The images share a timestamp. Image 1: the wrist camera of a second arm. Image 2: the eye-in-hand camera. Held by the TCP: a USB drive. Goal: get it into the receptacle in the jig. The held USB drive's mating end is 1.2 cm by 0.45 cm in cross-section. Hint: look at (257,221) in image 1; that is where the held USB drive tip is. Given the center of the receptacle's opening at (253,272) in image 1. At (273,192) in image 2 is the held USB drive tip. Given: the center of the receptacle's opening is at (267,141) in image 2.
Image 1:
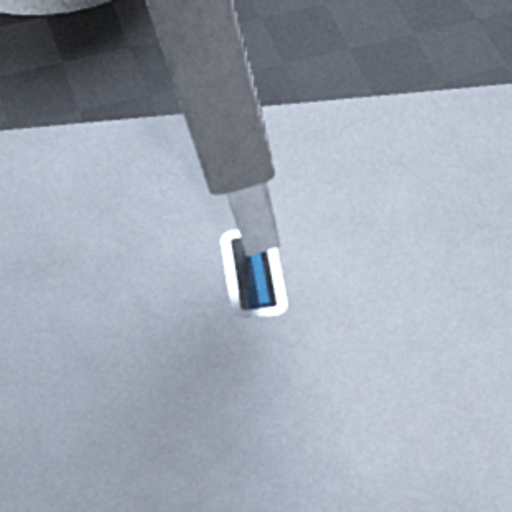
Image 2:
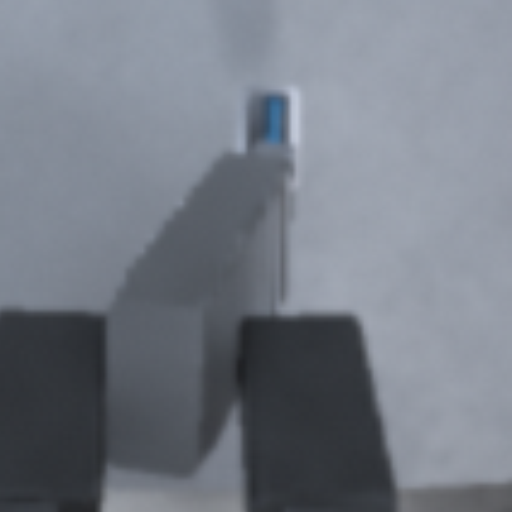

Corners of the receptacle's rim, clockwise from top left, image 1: (228,238), (265,234), (278,307), (240,311)
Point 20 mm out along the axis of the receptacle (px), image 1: (259,170)
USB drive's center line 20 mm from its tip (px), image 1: (220,93)
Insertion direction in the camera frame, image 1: [0.01, 0.49, 0.87]
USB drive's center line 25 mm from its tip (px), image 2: (228,267)
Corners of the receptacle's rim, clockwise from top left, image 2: (247,93), (291,93), (286,187), (244,187)
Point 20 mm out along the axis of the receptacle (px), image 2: (277,217)
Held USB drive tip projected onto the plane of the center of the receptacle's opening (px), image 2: (267,149)
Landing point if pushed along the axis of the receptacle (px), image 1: (254,278)
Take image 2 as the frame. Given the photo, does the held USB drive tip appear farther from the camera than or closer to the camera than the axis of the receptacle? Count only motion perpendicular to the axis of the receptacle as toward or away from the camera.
Farther
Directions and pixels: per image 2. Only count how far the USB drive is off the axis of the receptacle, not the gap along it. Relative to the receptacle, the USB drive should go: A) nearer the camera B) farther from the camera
A
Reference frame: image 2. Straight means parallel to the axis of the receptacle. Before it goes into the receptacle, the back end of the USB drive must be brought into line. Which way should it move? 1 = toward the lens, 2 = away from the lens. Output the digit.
2
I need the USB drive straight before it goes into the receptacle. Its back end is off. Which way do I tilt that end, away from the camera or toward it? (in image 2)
Away from the camera.
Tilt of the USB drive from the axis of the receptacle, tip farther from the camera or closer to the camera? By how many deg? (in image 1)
7° closer
